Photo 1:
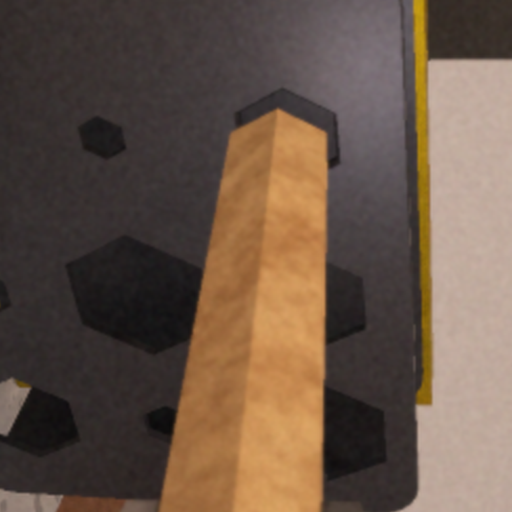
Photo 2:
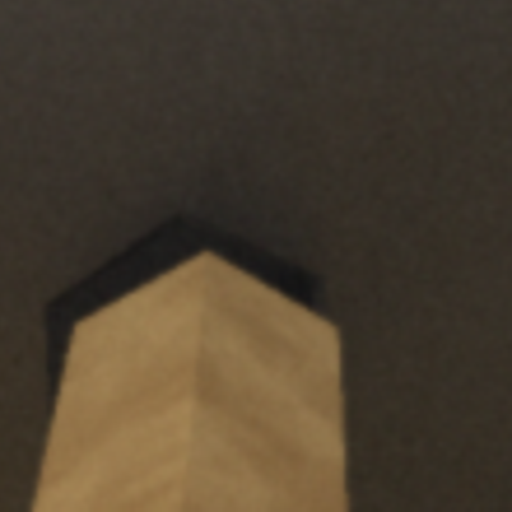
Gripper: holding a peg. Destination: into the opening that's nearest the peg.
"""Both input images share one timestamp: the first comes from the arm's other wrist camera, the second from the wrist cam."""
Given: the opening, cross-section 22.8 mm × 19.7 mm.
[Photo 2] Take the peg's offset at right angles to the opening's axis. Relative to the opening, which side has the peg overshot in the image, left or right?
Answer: Right

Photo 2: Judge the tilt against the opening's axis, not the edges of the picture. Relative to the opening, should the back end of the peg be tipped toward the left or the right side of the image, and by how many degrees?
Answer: Toward the right side, 6 degrees

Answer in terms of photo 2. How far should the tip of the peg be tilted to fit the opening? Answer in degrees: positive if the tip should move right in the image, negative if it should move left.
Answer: -6°

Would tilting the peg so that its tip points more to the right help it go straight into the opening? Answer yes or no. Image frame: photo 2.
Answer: no

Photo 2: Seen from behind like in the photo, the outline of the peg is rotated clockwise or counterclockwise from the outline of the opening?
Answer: clockwise
